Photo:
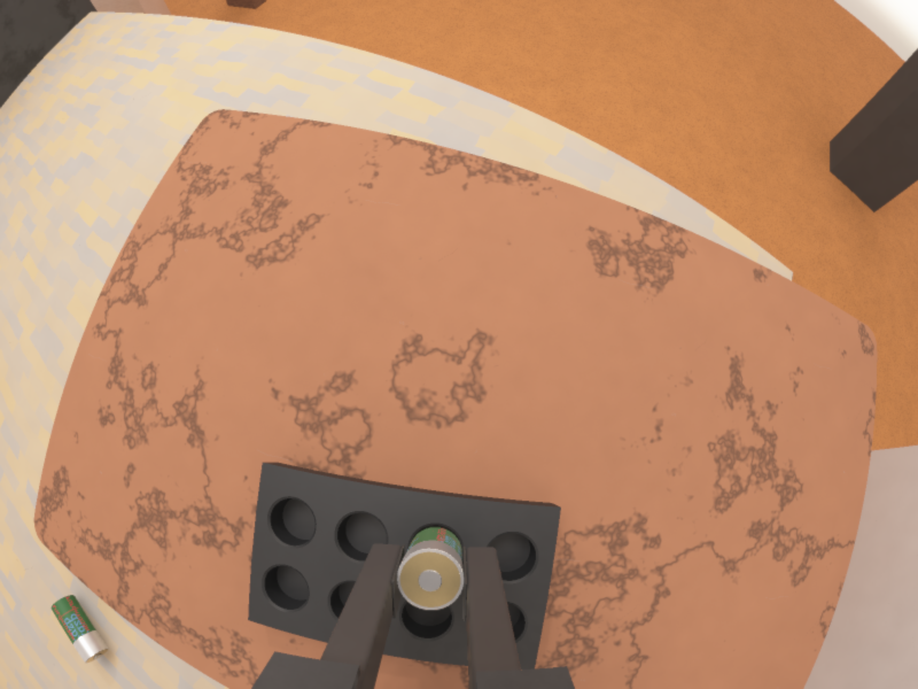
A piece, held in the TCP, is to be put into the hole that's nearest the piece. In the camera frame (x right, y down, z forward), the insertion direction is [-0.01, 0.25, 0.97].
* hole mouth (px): (435, 549)
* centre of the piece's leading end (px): (435, 552)
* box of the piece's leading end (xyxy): [409, 527, 461, 576]
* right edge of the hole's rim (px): (461, 550)
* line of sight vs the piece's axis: 13°
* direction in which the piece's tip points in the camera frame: [-0.01, 0.25, 0.97]

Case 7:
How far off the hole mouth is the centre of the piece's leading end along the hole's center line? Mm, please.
Hard to tell when looking along the axis: roughly 0 to 22 mm. A side view would settle it.
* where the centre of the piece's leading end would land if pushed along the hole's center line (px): (436, 548)

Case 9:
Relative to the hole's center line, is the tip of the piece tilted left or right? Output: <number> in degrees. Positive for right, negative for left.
0
